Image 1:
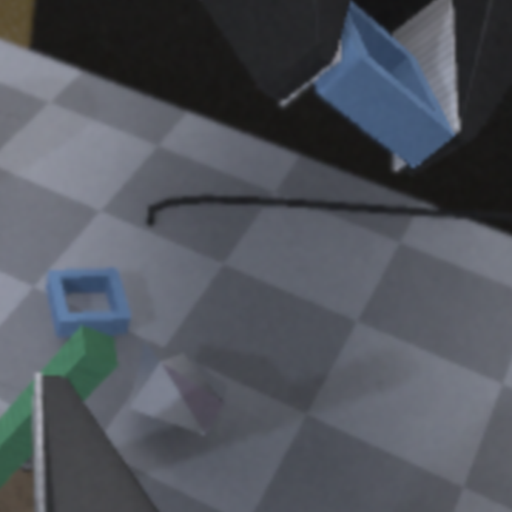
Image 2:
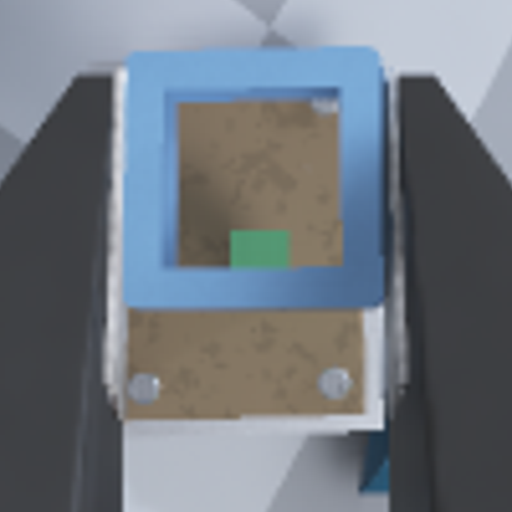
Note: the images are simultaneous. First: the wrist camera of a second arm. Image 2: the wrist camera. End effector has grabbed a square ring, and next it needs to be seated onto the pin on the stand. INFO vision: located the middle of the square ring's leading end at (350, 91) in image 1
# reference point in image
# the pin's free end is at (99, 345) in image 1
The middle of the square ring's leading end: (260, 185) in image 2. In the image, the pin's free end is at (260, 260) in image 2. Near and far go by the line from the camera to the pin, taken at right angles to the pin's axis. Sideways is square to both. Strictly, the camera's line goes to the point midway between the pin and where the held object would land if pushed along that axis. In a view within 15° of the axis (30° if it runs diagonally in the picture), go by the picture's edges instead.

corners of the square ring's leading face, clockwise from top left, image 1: (287, 14), (378, 89), (415, 171), (317, 94)
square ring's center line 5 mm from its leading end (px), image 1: (378, 66)
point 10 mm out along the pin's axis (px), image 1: (129, 313)
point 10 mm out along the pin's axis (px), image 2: (260, 255)
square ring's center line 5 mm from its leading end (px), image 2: (254, 179)
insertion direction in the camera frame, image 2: [0.00, 0.12, 0.99]
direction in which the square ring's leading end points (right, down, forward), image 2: [0.12, 0.12, 0.99]
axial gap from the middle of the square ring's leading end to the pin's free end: 66 mm
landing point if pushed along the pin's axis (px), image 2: (259, 236)
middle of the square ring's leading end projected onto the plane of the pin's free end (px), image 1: (101, 357)
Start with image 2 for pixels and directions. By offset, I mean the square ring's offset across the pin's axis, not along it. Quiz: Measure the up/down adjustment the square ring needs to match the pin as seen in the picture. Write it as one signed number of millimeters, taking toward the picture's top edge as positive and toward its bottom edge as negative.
-3 mm
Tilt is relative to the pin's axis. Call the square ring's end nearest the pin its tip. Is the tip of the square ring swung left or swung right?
It's swung right.
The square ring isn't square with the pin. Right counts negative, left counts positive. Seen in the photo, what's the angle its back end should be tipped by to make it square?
-7°
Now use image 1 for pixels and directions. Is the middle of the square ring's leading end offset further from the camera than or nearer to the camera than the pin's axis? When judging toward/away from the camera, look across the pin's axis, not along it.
nearer
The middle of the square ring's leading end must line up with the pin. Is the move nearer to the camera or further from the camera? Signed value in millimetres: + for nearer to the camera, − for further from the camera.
-3
